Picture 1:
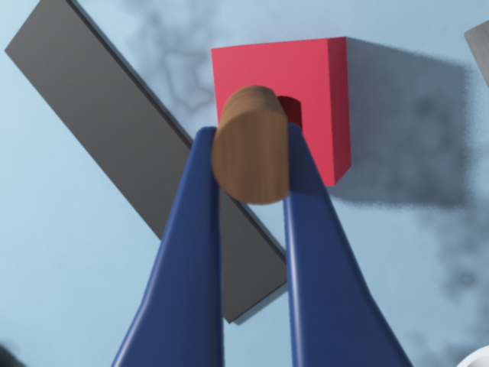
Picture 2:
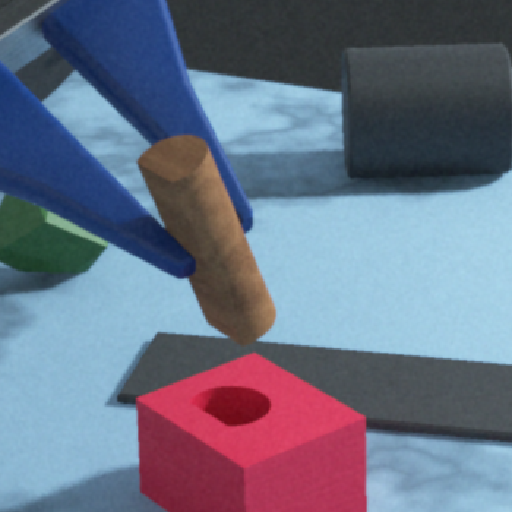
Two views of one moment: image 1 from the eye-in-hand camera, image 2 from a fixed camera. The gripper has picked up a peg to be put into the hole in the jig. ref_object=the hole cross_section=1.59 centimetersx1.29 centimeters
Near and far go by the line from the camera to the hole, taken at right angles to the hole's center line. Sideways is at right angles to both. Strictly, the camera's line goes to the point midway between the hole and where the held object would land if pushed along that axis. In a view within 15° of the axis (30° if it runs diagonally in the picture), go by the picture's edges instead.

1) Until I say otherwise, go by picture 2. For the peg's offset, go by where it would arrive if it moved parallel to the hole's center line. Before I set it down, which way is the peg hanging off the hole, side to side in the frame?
Right
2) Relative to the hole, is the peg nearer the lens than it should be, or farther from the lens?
Nearer
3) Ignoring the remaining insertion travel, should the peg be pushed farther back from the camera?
Yes.
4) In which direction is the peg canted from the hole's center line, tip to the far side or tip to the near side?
Far side
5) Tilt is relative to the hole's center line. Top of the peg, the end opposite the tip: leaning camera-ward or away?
Camera-ward
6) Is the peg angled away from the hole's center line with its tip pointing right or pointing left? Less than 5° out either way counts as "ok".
Right
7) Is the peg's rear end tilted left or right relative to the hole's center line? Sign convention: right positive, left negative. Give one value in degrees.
-17.3
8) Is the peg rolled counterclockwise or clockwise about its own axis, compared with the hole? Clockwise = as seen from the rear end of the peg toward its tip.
Clockwise
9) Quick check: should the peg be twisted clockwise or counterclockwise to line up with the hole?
counterclockwise
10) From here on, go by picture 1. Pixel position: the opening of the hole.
(282, 128)
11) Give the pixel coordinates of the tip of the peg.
(255, 118)
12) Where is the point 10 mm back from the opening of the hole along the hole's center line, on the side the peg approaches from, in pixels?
(269, 136)
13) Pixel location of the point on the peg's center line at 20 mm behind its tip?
(257, 135)
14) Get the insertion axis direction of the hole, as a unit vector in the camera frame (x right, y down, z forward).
[0.36, -0.25, 0.90]
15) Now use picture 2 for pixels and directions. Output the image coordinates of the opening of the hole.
(229, 405)
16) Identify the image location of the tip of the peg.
(241, 322)
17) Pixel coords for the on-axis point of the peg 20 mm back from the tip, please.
(205, 240)
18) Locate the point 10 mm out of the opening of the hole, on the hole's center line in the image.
(227, 358)
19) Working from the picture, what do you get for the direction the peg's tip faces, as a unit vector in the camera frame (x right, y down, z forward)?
[0.32, 0.81, 0.48]
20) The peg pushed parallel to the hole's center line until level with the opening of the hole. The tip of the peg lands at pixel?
(243, 418)
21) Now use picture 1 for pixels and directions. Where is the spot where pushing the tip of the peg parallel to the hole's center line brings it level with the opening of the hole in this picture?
(284, 105)
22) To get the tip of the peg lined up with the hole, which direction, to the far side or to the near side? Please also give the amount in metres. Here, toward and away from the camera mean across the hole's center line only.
0.0029 m to the far side
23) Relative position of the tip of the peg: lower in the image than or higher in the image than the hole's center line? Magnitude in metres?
0.0047 m higher
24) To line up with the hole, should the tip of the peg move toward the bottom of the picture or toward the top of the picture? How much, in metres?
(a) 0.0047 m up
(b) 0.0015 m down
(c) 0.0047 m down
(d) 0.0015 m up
c
